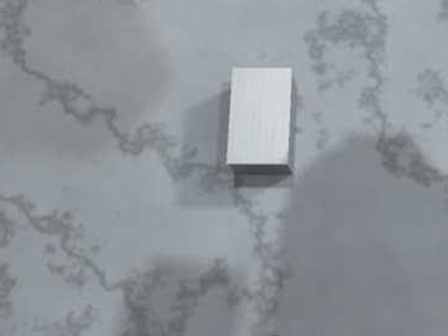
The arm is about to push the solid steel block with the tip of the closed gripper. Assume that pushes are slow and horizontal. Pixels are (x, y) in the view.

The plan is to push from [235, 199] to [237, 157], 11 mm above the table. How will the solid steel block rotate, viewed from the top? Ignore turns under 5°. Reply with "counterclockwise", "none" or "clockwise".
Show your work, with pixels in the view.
In the view, it goes mostly up.
The center of mass is at [263, 121].
The push's line passes left of the center of mass.
Pushing up, left of the center of mass, turns it clockwise.
Answer: clockwise
